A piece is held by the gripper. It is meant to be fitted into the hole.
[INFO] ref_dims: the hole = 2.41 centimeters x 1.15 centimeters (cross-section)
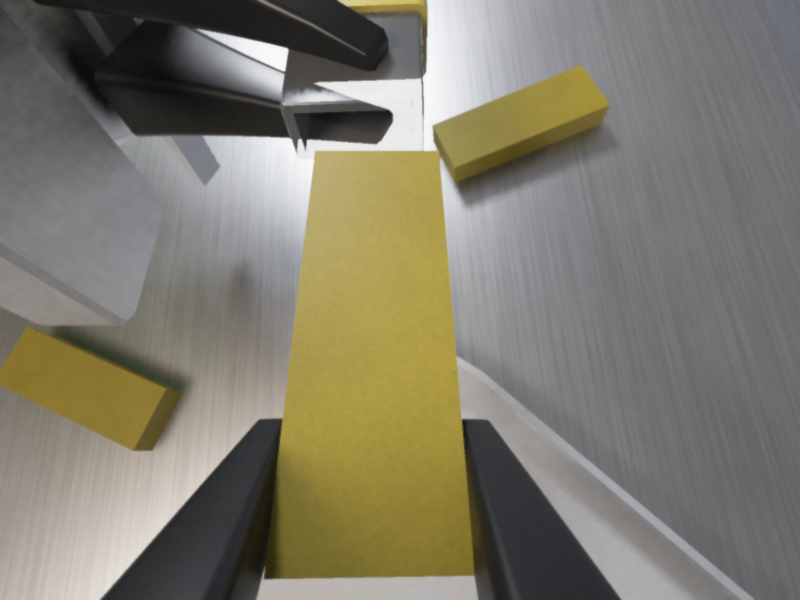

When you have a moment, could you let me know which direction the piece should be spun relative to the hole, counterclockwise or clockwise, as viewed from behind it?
Counterclockwise
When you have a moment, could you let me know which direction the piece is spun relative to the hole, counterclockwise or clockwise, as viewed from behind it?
Clockwise
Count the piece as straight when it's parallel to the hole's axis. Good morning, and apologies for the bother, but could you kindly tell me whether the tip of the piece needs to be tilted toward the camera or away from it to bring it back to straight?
Toward
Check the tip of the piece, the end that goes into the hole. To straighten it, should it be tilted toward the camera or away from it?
Toward the camera
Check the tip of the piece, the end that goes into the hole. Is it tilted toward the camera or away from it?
Away from it
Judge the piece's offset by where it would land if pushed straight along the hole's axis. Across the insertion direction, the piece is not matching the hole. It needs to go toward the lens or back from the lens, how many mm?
Back from the lens, 1.5 mm.
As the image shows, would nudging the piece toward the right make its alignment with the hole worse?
Yes
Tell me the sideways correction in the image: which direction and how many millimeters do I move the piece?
Left, 4.7 mm
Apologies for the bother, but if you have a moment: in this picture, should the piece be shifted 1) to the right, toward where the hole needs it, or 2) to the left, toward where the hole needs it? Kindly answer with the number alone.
2
